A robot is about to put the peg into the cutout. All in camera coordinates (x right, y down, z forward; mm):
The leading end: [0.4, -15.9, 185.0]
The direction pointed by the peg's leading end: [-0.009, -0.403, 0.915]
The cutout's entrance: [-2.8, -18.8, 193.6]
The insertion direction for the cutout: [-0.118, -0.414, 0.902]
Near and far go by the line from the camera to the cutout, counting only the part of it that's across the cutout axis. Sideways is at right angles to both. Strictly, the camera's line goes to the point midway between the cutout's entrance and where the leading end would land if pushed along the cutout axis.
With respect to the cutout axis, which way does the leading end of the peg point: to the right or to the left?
Right

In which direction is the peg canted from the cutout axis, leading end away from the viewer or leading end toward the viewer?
Away

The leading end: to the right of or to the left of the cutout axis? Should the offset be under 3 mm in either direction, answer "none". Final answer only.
none
